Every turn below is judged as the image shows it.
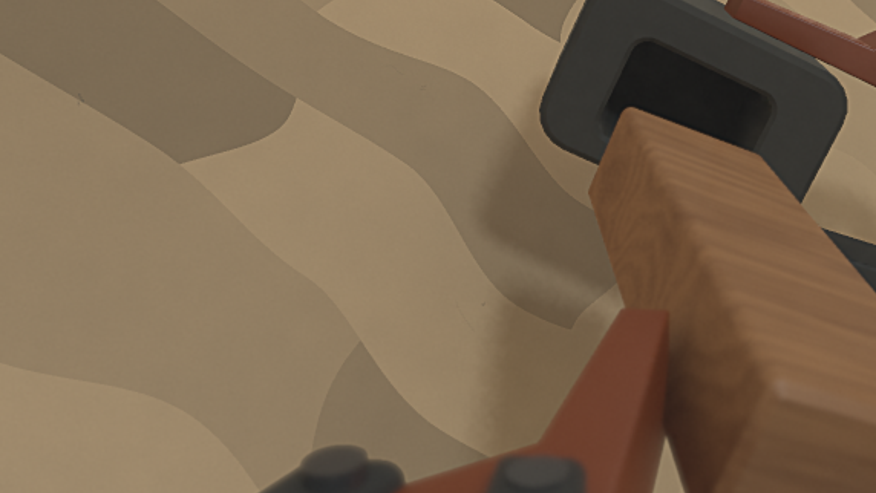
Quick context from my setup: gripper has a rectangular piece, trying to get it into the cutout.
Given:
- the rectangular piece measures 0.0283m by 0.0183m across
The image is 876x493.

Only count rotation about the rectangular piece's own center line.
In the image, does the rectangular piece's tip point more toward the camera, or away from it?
Away
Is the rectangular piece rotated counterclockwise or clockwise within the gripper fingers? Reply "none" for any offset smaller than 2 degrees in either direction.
Clockwise
